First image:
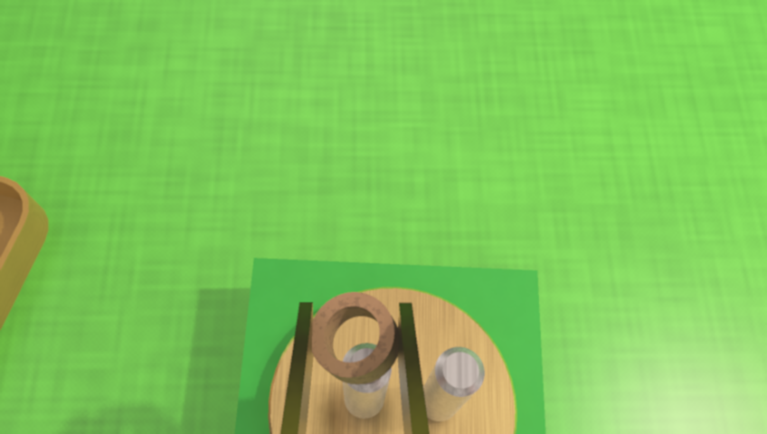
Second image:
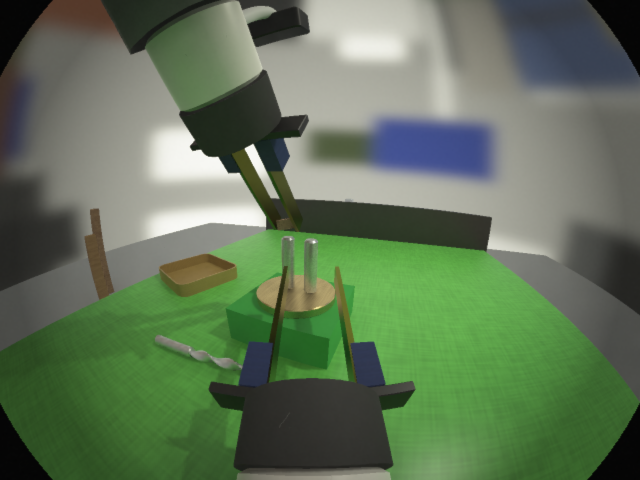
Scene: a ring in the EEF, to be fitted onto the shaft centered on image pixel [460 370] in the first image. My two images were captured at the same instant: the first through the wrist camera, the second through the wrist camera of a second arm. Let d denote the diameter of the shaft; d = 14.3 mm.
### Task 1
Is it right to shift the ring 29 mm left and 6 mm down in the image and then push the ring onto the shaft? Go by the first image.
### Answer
No. That move goes the wrong way. Swing the ring's tail end 13° right, pivoting on its leading end. Move the ring 29 mm right and 6 mm down in the image. Then guide it straight on.
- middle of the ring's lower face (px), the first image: (359, 342)
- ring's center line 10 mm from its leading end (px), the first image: (351, 333)
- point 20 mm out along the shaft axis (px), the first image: (471, 355)
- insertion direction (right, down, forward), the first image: [-0.04, 0.39, 0.92]
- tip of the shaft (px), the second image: (311, 239)
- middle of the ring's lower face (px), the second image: (288, 228)
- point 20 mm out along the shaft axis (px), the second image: (311, 220)
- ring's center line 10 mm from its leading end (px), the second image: (286, 219)
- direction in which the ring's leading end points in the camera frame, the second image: [0.17, 0.97, 0.16]
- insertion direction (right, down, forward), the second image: [-0.03, 0.97, 0.24]
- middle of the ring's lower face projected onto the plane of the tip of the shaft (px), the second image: (288, 235)
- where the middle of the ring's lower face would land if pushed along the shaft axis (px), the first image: (359, 349)

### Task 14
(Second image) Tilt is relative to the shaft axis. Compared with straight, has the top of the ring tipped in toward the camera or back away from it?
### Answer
It has tipped 6 degrees back away from the camera.

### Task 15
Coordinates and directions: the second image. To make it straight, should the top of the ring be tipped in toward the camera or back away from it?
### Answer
It should be tipped 6 degrees in toward the camera.
